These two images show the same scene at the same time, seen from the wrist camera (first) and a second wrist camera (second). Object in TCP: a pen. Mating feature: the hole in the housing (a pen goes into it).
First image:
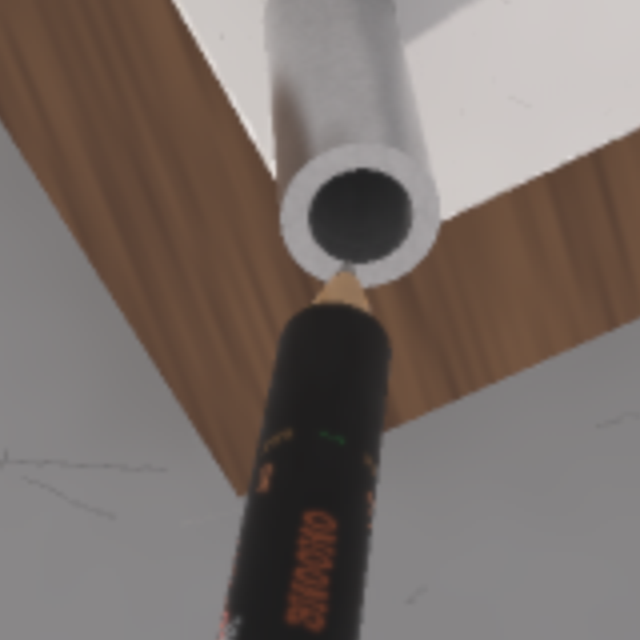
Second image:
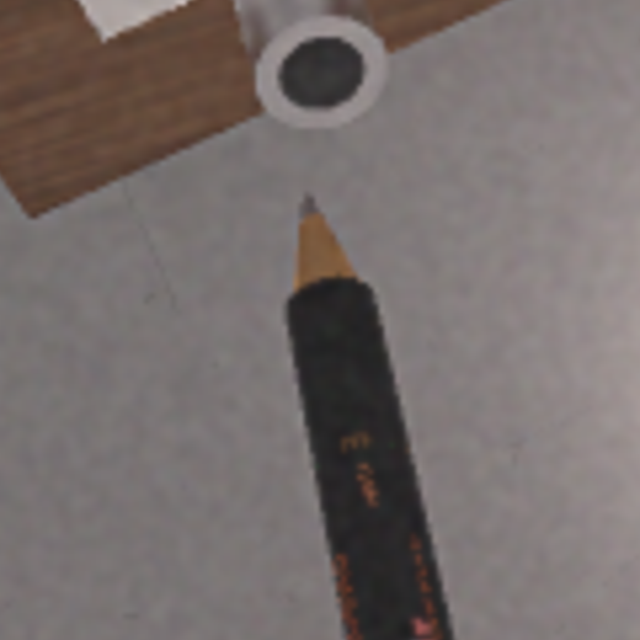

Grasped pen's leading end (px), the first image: (348, 266)
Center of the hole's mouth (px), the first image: (360, 216)
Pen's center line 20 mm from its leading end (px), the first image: (328, 392)
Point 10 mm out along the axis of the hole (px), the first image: (369, 269)
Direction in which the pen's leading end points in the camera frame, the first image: [0.14, -0.53, 0.84]
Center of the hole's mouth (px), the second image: (321, 74)
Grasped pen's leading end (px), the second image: (307, 197)
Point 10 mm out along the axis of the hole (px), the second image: (339, 129)
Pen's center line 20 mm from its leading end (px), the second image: (340, 356)
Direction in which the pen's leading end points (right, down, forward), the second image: [-0.13, -0.63, 0.76]
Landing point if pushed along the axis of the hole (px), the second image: (279, 94)
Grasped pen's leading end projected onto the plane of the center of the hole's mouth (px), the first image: (334, 171)
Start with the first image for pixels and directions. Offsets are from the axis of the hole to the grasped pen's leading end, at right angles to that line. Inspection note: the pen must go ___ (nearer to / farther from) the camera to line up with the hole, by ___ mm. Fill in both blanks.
Farther from, 5 mm
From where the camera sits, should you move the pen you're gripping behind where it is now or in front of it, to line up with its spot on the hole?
Behind
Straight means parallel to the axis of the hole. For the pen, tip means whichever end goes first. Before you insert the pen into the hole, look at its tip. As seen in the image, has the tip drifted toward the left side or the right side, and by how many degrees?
The right side, 8 degrees
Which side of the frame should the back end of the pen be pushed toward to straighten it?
Right
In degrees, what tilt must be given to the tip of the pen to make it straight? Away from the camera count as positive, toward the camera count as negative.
-2°
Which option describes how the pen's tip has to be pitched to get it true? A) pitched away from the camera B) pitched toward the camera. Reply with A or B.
B
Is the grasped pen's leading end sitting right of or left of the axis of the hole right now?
Left
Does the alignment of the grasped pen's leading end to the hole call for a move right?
Yes
